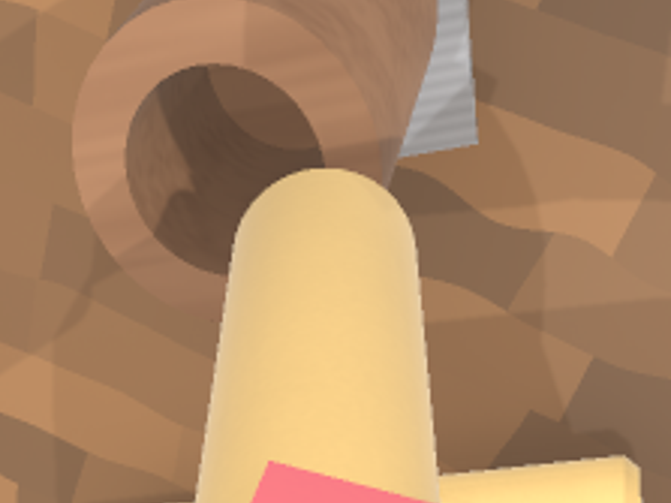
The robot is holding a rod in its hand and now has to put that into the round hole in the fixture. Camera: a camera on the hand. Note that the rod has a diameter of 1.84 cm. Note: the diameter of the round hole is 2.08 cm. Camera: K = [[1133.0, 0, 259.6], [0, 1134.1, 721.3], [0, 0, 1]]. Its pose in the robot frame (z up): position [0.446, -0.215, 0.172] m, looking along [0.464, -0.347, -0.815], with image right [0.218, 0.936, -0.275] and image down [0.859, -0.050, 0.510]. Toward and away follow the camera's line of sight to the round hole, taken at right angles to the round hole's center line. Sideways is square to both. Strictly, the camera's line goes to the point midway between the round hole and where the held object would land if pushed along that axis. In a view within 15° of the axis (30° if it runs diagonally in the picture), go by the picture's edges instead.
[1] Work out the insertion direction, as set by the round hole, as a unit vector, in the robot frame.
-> [-0.28, 0.01, -0.96]

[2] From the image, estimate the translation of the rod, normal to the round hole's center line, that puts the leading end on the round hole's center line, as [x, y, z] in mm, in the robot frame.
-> [-8.1, -8.9, 2.3]

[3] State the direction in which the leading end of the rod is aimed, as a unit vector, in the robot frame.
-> [-0.30, -0.15, -0.94]

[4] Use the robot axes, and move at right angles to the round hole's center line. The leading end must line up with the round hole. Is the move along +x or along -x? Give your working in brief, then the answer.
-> Move right ≈ -12.2 mm, along [0.63, 0.76, -0.18]
Move to the far side ≈ -0.6 mm, along [0.72, -0.65, -0.22]
x: -12.2 × 0.63 + -0.6 × 0.72 = -8.1 mm
Answer: -x

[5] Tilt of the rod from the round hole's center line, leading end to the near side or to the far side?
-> far side

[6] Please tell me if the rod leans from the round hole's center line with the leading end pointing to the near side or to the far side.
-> far side

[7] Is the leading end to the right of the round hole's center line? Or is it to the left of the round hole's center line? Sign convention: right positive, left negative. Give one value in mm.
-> +12.2

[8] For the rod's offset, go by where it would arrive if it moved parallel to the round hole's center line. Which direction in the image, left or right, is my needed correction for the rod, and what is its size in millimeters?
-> Left, 12.2 mm

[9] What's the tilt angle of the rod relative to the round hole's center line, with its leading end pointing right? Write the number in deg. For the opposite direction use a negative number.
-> -8

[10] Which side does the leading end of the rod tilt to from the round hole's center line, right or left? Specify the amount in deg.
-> left, 8°

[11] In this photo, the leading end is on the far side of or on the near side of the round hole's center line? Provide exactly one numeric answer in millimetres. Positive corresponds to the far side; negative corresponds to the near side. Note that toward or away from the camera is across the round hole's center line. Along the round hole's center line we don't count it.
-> +0.6

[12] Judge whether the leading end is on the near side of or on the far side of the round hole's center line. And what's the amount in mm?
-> far side, 0.6 mm

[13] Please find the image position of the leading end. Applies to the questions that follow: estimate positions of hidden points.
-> [324, 254]

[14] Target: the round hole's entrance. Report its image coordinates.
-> [224, 177]

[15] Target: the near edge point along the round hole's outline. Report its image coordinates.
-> [265, 77]

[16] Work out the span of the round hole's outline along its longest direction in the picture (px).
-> 219 px

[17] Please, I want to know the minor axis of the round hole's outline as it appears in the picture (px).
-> 192 px

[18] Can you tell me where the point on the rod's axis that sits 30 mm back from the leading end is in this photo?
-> [319, 416]

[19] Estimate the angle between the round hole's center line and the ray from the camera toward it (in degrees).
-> 27°

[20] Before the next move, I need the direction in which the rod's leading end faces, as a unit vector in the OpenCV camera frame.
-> [0.05, -0.73, 0.68]

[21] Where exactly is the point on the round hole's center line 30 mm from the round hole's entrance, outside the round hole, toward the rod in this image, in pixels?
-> [140, 328]

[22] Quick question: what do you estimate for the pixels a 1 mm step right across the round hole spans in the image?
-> 10.2

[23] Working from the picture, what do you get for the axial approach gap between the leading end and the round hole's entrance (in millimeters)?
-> 2.8 mm

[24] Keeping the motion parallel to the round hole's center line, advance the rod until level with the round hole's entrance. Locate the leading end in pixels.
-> [329, 241]
